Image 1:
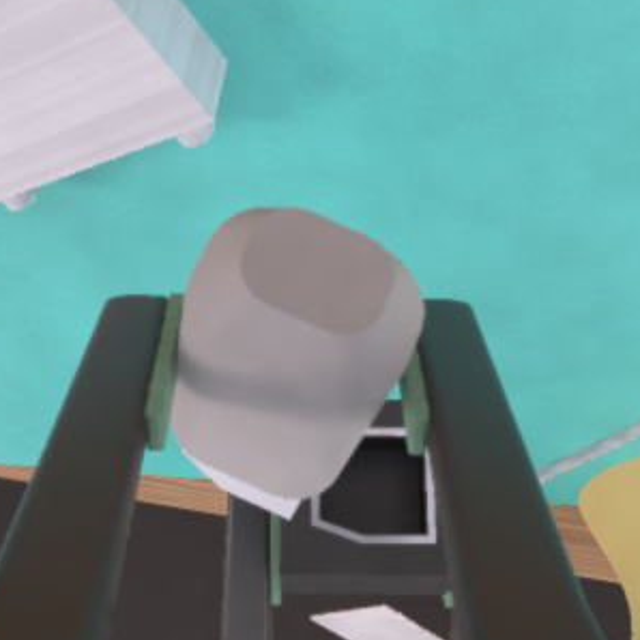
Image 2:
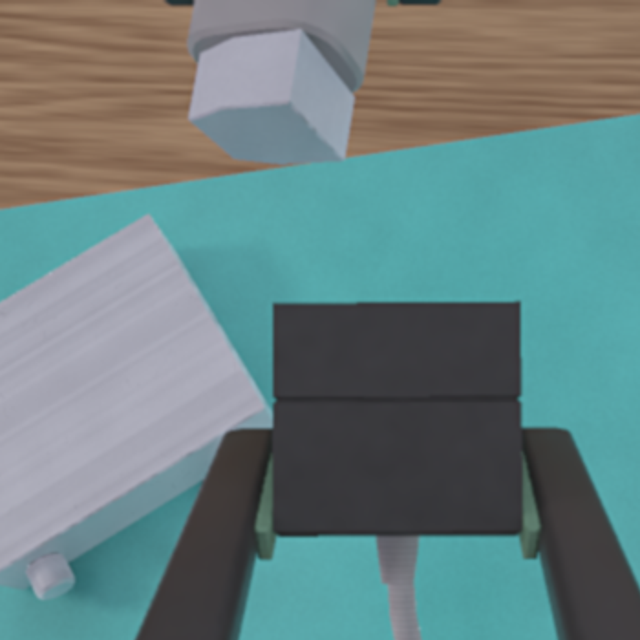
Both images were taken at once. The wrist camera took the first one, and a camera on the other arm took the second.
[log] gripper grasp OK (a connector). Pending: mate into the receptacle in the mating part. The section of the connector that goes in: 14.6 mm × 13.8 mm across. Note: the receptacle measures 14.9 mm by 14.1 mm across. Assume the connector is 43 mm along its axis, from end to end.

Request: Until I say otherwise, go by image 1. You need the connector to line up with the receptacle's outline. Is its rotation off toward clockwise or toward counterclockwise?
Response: It's off toward clockwise.
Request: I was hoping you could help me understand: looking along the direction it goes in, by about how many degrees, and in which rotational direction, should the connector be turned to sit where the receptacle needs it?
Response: 23° counterclockwise
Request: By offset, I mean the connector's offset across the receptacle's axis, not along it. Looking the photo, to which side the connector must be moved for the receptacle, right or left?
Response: Right
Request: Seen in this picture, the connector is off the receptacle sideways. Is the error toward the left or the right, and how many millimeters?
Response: Toward the left, 15.6 mm
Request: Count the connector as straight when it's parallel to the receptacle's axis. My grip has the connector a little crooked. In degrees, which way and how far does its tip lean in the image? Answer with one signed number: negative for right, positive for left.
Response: 9°
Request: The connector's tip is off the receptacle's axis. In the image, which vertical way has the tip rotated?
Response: Down
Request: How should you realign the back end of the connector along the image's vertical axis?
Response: Tilt it down
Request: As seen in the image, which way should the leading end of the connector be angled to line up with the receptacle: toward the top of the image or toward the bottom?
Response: top
